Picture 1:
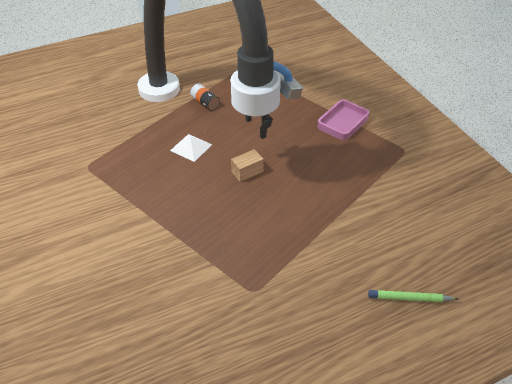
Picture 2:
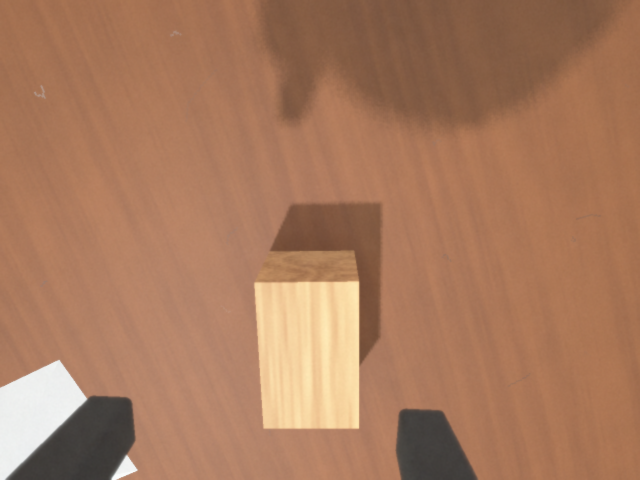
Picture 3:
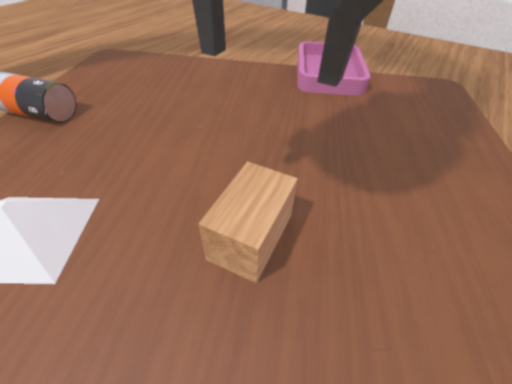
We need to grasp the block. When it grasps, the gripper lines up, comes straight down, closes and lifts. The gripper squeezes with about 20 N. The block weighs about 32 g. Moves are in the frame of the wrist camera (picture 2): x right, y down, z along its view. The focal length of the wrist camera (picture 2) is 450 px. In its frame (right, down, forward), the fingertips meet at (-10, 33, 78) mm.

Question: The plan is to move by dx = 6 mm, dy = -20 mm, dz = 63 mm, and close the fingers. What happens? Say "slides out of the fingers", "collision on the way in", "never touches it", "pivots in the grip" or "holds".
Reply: holds

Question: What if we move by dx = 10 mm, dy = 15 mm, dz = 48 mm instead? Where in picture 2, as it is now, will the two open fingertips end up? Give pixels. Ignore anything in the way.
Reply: (240, 404) and (403, 411)

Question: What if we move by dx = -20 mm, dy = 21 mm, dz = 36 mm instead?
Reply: (114, 448) and (294, 456)
